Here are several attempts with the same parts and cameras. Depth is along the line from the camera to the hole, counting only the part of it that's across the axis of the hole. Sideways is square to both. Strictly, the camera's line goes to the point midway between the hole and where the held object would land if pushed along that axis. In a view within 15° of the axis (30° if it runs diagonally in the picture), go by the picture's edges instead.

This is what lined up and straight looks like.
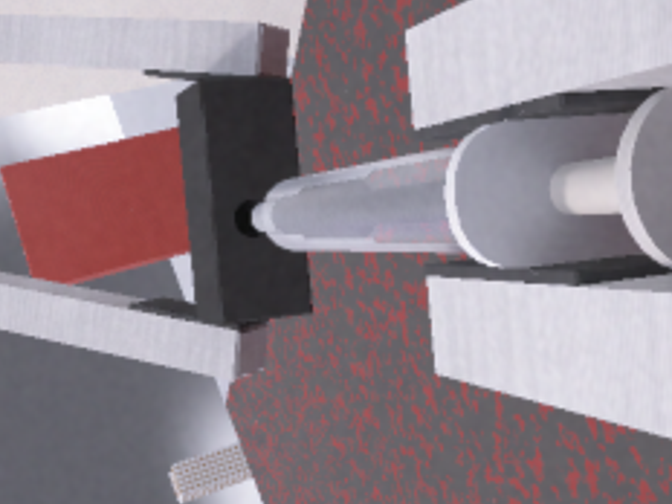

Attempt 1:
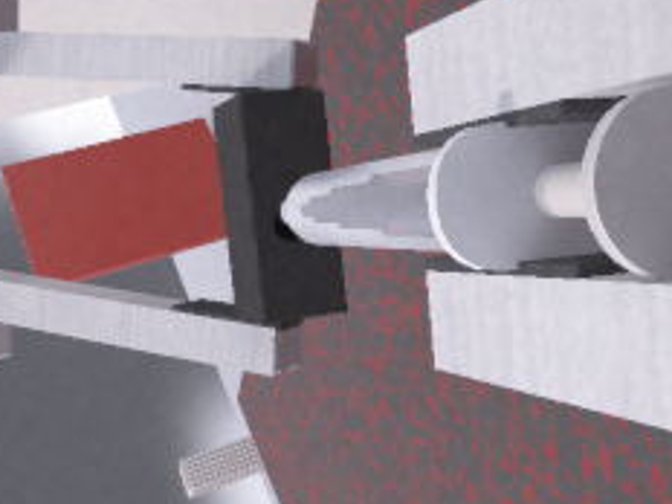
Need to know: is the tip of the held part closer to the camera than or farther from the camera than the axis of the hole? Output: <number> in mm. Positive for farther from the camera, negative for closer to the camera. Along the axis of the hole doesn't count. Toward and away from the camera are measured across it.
-4.1

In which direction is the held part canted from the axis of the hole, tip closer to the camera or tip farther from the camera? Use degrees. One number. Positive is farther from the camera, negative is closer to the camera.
4
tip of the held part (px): (294, 210)
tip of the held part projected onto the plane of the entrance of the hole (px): (266, 213)

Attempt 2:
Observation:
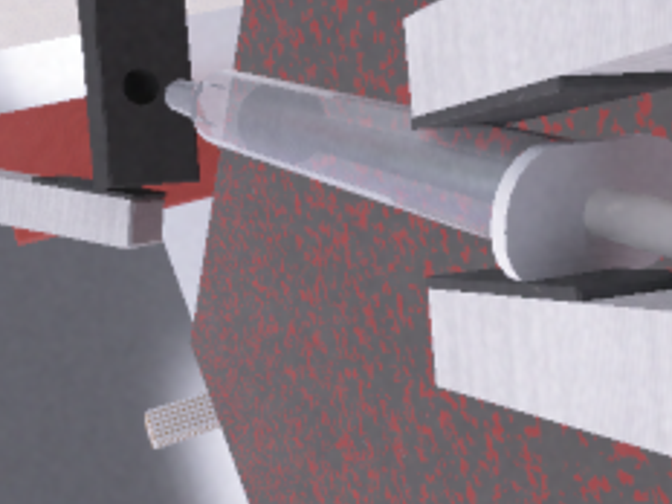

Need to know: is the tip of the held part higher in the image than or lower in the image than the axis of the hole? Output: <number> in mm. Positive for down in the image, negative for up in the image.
3.7

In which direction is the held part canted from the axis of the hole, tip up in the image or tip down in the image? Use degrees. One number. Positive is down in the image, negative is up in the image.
-11
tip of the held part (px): (179, 95)
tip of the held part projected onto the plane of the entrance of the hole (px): (150, 109)

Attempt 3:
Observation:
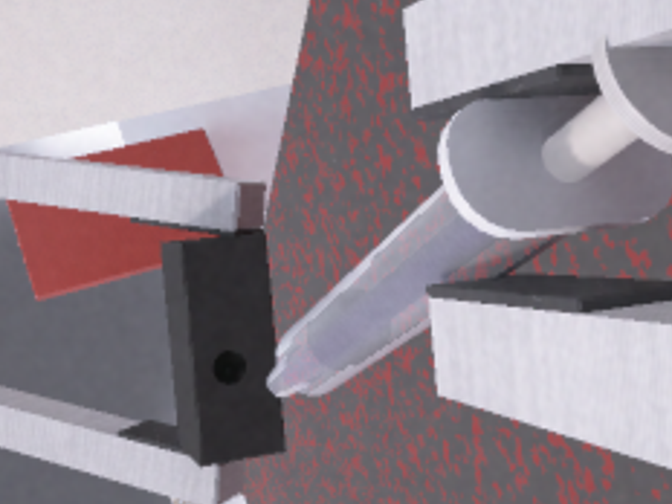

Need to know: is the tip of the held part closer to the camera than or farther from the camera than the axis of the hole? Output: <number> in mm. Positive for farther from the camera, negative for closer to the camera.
1.0

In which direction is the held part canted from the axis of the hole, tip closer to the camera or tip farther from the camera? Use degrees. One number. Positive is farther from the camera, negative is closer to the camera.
10
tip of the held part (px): (282, 382)
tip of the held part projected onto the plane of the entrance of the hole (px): (237, 363)

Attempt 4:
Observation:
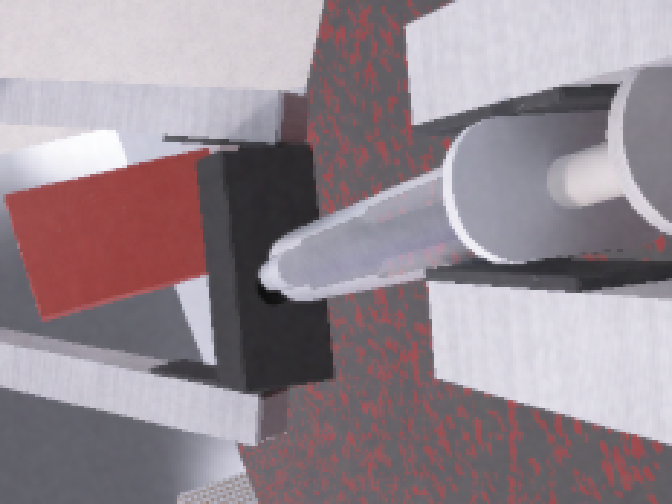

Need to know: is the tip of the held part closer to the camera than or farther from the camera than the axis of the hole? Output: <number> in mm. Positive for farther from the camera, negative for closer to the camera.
-2.5

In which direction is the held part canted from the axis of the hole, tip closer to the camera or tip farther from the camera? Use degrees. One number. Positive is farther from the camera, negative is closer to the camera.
1
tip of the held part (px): (273, 274)
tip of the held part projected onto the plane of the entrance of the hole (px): (260, 274)

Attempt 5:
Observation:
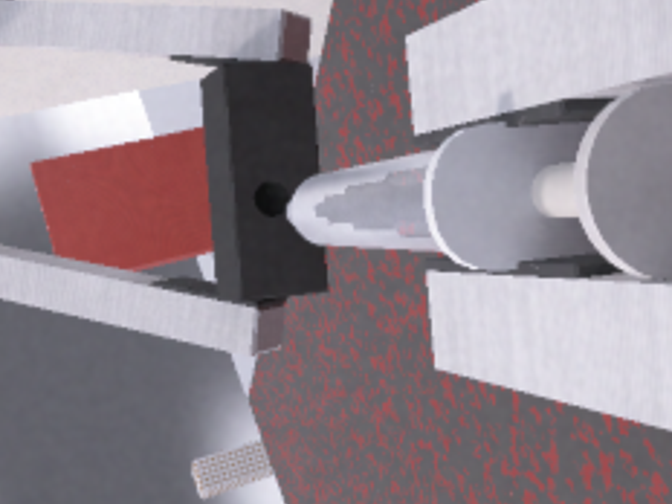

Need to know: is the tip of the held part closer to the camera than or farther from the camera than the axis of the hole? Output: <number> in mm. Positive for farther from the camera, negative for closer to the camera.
1.1

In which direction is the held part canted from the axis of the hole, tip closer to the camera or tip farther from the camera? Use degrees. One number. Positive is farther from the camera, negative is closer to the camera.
3
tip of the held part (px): (300, 211)
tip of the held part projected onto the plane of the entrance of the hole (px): (279, 213)
